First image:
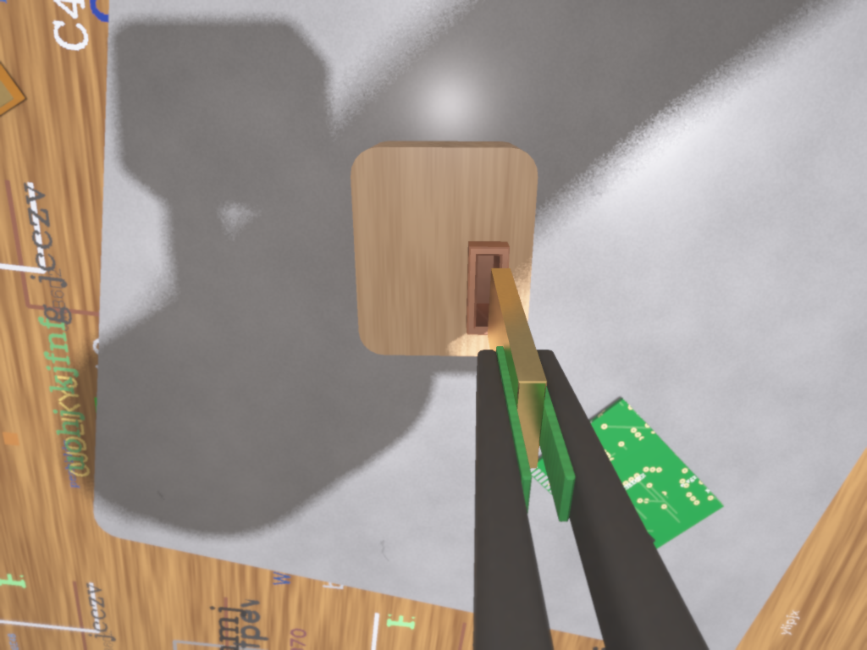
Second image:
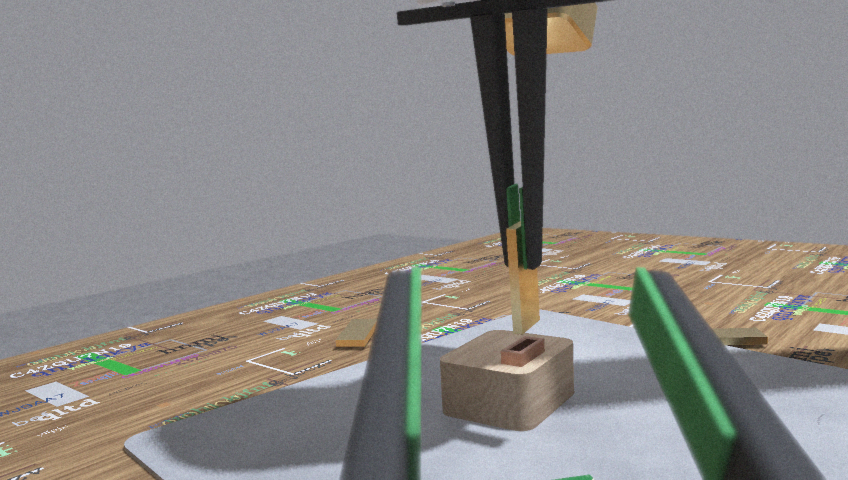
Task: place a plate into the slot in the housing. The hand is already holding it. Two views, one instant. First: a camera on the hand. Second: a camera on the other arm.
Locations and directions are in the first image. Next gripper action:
Swing the plate's back end 6.5° toward the viewer, pivoting on its leading end. Shift the plate 2.1 mm to the left. Then push it straight in.
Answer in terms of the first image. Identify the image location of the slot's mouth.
(487, 292)
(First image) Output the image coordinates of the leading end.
(498, 302)
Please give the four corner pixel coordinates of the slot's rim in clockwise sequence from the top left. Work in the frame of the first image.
(478, 256), (500, 256), (496, 327), (475, 327)
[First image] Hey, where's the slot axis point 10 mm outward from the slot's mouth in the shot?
(490, 305)
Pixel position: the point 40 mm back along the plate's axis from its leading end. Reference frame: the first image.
(521, 398)
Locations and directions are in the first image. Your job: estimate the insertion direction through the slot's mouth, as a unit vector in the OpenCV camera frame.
[0.03, -0.37, 0.93]
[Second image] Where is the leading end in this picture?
(526, 326)
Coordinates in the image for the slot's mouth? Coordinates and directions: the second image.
(522, 344)
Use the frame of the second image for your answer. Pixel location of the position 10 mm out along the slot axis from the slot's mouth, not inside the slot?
(522, 322)
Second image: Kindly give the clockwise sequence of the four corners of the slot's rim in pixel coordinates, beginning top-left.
(507, 349), (526, 337), (537, 339), (518, 350)
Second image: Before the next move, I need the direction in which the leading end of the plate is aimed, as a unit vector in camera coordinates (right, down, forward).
[0.09, 0.96, 0.26]
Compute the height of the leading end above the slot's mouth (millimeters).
8.3 mm
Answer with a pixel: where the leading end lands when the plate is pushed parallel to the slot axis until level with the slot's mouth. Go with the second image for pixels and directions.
(527, 344)
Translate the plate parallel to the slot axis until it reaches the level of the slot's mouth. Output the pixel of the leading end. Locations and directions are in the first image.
(495, 292)
